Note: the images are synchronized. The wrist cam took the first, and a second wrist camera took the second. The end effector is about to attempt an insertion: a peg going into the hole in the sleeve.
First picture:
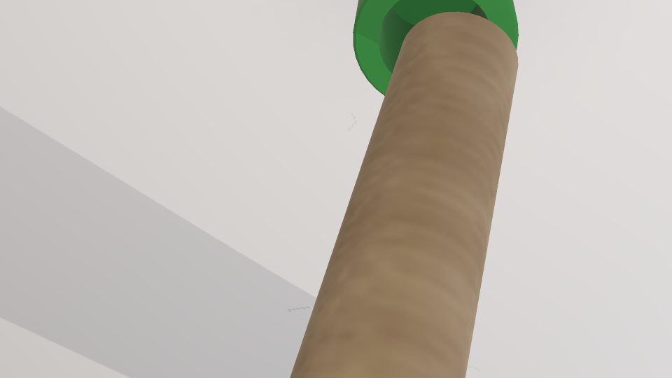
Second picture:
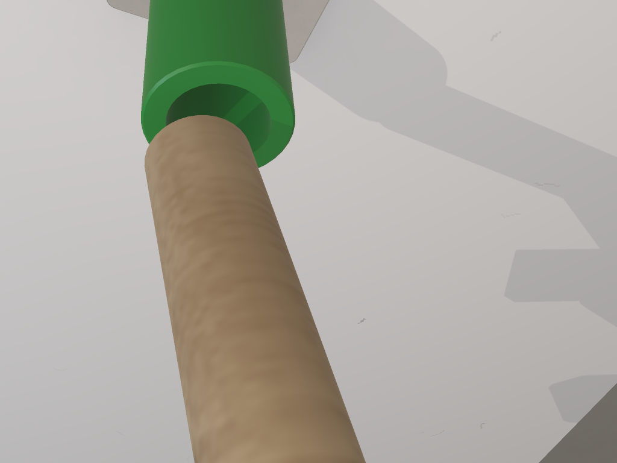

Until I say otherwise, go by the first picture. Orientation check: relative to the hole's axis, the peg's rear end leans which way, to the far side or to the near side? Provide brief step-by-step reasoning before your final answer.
If it were straight, the peg would be seen about 28° from end-on
It's seen about 38° from end-on
Its rear end leans 38 - 28 = 10° to the far side, so its leading end points to the near side
Answer: Far side
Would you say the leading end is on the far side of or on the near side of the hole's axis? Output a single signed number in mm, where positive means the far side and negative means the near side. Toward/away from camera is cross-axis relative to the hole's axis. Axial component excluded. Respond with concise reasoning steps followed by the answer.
The first picture: leading end at (458, 61), hole at (434, 41)
The second picture: leading end at (198, 161), hole at (219, 124)
Let g be the gap along the axis, d the offset away from the first picture's camera, and s the offset to the right in the first picture
s ≈ 3.2 mm
In the first picture it looks 2.9 mm out along the axis: 0.45 g + 0.89 d - 0.03 s = 2.9
In the second picture it looks 5.5 mm out along the axis: 0.67 g - 0.73 d + 0.13 s = 5.5
Solving: g = 7.3 mm, d = -0.3 mm
Answer: -0.3
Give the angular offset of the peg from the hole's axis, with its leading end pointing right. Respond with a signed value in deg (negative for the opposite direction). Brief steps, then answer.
Leading end at (458, 61)
30 mm back along its center line: (417, 223)
If it were straight, that would be at (467, 194)
The difference has a component of 51.0 px left
At about 9.14 px/mm, that's 51.0 / 9.14 = 5.6 mm
Its rear end leans asin(5.6 / 30) = 11° that way, so its leading end points right
Answer: 11
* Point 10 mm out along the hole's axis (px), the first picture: (435, 75)
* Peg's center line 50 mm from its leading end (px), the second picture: (271, 433)
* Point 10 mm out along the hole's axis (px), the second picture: (219, 170)
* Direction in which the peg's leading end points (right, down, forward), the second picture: [-0.26, -0.62, 0.74]
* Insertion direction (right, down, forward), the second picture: [-0.09, -0.77, 0.64]
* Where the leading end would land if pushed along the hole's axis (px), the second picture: (199, 129)
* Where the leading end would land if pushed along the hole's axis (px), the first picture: (456, 38)
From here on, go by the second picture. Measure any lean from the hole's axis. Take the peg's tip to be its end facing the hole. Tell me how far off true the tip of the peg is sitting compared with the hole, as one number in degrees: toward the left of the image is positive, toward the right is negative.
9°
